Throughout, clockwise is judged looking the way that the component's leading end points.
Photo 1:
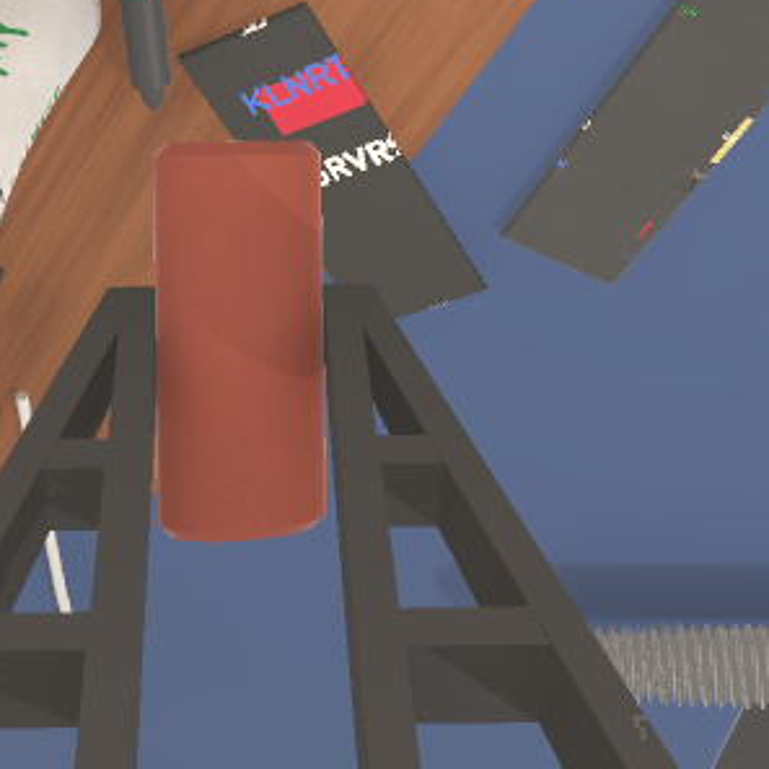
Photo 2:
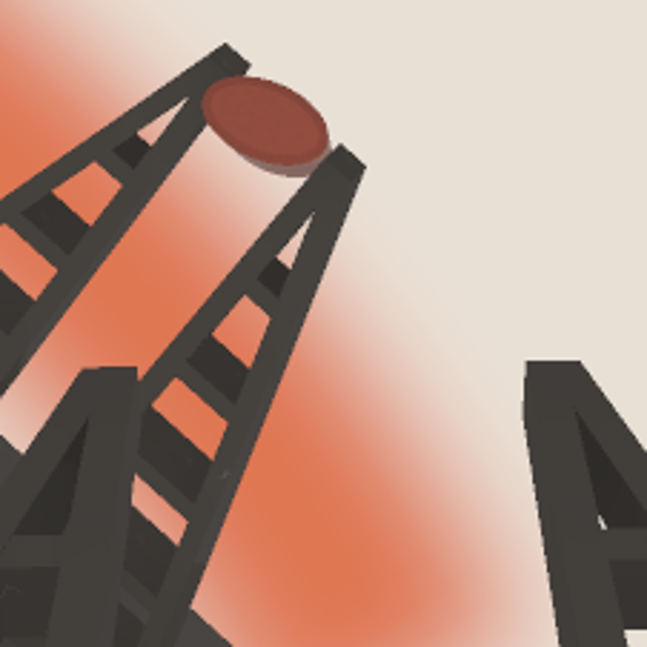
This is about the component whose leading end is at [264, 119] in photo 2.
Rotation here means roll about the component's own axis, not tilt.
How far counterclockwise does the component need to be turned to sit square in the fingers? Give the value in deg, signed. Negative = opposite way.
+18
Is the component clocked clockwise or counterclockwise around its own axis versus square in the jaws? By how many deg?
clockwise, 18°
